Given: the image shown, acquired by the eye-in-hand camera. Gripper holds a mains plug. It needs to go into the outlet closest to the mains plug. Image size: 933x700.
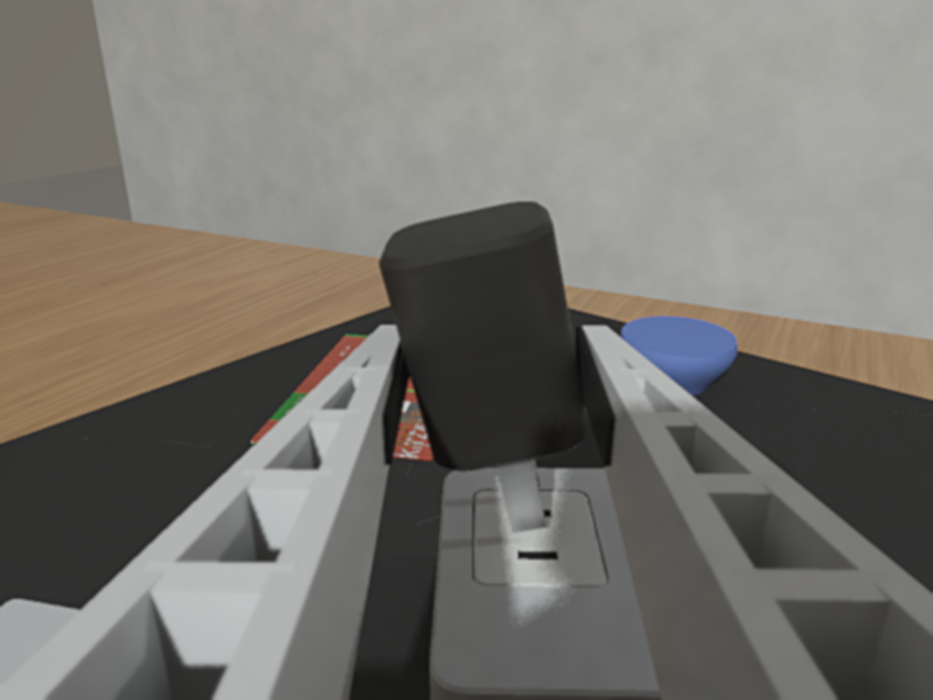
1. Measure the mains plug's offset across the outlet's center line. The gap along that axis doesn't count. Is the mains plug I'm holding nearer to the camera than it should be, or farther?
It's farther than it should be.

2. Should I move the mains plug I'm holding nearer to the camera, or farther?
I should move it nearer.

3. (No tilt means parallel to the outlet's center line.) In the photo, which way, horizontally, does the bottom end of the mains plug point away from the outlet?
Right

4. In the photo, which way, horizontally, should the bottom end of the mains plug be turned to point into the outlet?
Left

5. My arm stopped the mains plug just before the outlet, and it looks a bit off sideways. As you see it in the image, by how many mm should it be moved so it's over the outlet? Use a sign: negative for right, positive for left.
-2 mm

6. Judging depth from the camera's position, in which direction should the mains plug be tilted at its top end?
Away from the camera's position

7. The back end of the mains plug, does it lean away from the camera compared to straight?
No

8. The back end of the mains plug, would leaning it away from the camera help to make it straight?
Yes
